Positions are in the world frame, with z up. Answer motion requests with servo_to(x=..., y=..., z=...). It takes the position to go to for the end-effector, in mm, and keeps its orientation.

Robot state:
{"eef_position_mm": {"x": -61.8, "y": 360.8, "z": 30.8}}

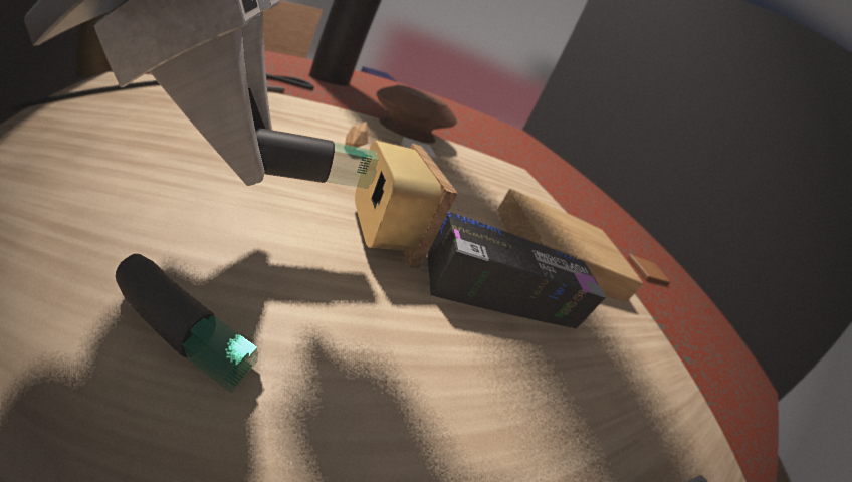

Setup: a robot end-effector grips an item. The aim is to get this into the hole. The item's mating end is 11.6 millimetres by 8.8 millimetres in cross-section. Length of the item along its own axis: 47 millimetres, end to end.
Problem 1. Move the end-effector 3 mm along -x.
servo_to(x=-64.8, y=360.8, z=30.8)
